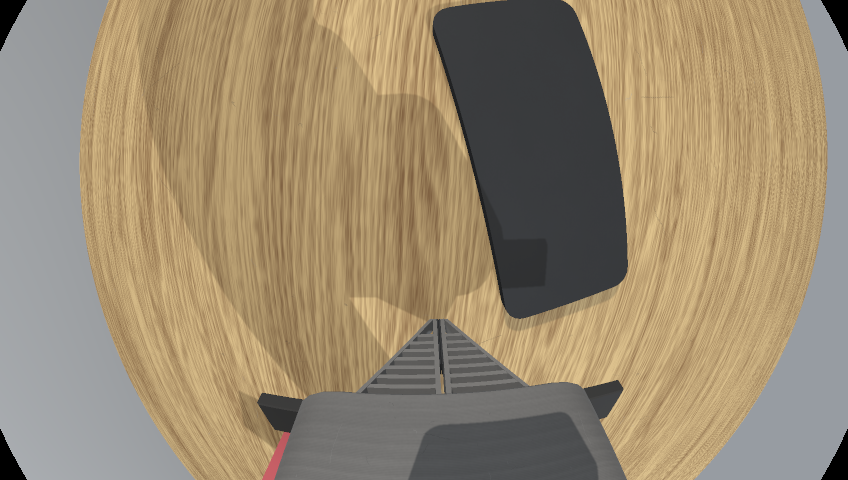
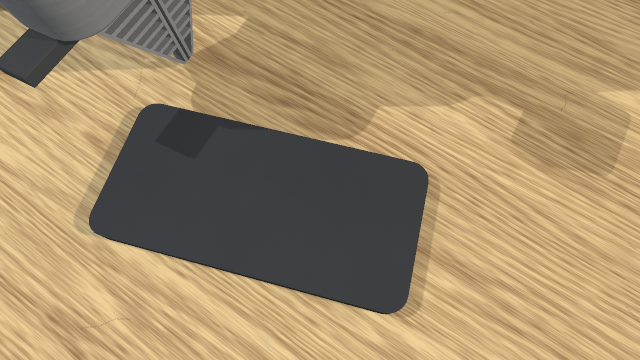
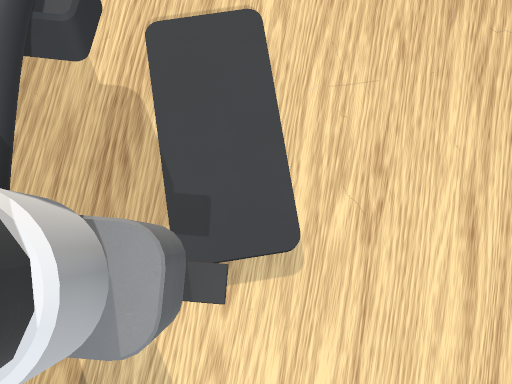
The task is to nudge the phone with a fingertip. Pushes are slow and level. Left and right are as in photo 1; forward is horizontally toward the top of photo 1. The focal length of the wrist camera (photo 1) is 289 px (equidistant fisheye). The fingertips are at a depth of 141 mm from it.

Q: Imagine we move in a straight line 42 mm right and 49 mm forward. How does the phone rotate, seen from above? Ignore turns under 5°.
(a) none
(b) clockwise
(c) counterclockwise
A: c

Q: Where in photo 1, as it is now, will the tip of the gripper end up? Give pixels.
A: (528, 229)
